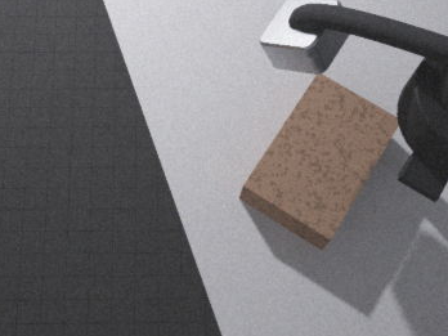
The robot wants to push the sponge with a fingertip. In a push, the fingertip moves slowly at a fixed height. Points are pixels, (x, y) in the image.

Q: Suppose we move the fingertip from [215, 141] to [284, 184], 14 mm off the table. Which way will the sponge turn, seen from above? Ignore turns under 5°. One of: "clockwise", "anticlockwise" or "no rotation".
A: anticlockwise
